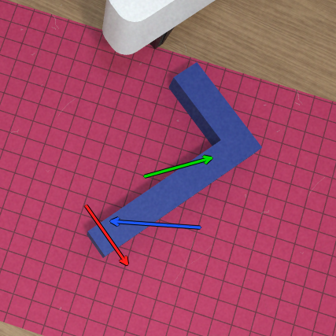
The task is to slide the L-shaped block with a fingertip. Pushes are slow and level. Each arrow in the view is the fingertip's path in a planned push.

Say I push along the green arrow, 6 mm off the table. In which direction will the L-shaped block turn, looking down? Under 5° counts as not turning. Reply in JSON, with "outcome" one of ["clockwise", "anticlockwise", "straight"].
{"outcome": "straight"}

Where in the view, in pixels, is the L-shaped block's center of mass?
(182, 165)

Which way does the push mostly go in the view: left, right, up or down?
right

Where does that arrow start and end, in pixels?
From (145, 176) to (210, 158)
